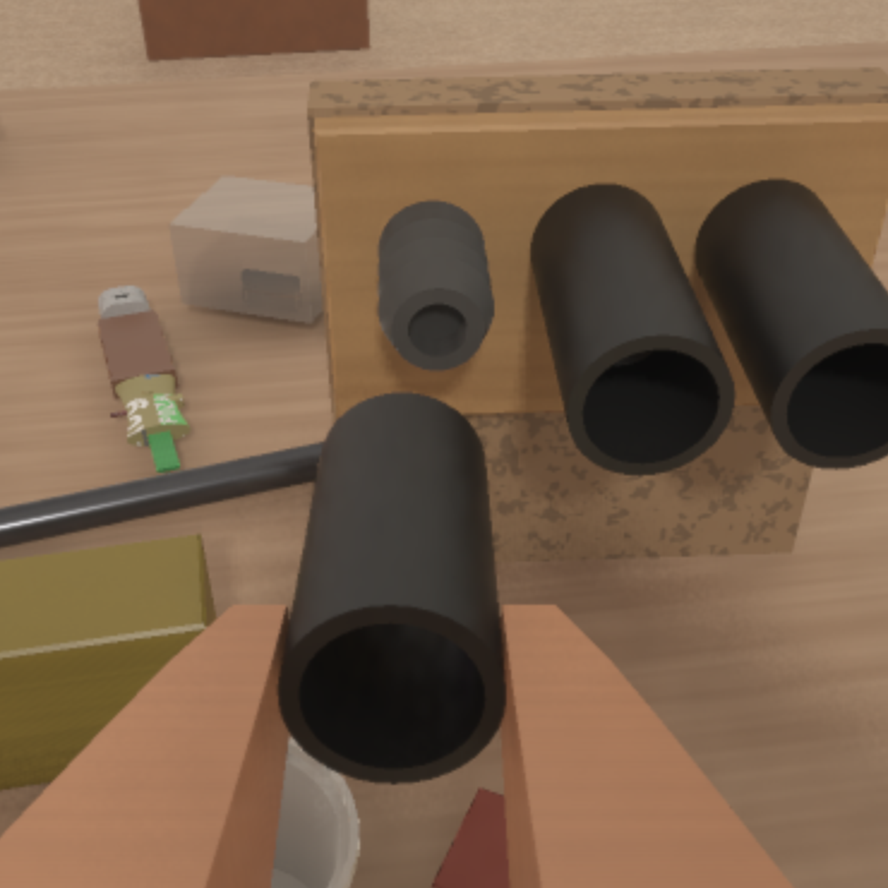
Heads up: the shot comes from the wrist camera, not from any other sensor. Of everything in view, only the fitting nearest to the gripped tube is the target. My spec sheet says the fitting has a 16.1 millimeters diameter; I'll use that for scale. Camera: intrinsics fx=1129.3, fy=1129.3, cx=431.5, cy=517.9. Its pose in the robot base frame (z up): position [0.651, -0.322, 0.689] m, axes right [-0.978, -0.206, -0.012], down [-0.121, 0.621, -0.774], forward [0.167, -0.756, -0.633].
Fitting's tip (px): (437, 330)
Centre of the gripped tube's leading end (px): (403, 467)
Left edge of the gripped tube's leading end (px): (320, 470)
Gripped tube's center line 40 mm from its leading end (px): (393, 673)
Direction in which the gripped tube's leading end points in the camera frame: [0.00, -0.51, 0.86]
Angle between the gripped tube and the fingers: 0 degrees
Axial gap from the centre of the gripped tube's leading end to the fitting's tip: 22.5 mm
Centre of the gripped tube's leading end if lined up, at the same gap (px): (445, 426)
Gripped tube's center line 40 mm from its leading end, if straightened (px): (409, 721)
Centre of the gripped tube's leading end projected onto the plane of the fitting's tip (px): (400, 369)
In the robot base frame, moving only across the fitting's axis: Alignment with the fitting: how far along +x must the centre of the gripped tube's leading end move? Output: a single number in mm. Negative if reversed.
-5.0
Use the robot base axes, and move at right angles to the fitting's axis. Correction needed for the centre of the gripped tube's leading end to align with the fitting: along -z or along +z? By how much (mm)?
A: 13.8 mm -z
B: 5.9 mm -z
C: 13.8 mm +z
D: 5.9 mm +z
D
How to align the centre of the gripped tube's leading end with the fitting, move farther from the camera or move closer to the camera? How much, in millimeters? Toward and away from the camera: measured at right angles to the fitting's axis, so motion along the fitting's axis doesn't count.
Closer, 5.8 mm
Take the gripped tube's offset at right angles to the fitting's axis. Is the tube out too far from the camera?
Yes
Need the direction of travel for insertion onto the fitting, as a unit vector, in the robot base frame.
[0.24, -0.97, 0.00]
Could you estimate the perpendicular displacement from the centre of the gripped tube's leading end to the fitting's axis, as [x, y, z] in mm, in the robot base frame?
[-5.0, -1.3, 5.9]
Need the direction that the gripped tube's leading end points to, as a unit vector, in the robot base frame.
[0.21, -0.97, -0.15]
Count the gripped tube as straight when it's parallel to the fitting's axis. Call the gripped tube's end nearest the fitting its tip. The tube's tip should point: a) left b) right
a
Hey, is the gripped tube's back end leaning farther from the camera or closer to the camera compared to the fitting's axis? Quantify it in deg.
Closer, 9 degrees
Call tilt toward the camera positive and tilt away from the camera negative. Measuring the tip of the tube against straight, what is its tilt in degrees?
-9°
